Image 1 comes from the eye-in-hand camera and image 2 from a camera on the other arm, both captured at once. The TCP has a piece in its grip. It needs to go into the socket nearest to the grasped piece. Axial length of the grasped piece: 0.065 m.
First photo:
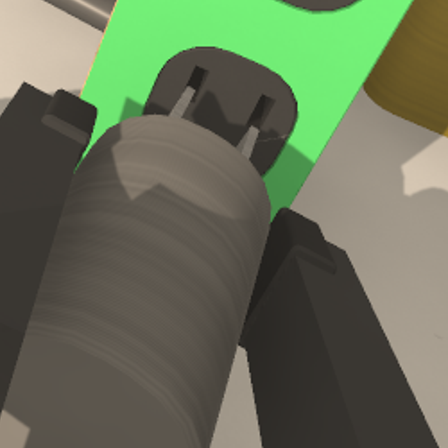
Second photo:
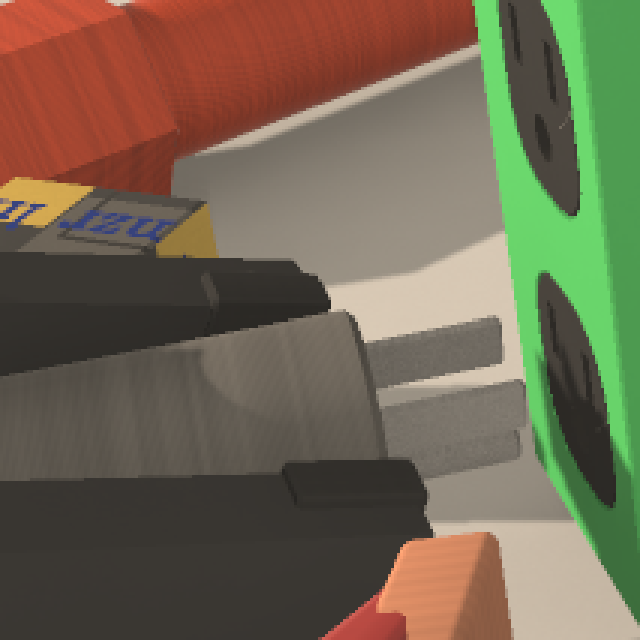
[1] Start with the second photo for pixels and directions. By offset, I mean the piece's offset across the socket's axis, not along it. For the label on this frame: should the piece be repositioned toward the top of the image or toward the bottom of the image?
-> Bottom

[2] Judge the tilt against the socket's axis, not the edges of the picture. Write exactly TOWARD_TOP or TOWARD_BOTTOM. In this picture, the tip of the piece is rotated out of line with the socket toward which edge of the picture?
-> TOWARD_BOTTOM

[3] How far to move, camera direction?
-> 1.7 mm toward the camera.

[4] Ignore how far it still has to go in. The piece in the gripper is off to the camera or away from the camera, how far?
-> Away from the camera, 1.7 mm.

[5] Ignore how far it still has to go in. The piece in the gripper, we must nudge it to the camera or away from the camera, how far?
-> To the camera, 1.7 mm.

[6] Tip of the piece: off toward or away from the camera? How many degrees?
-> Toward, 3°
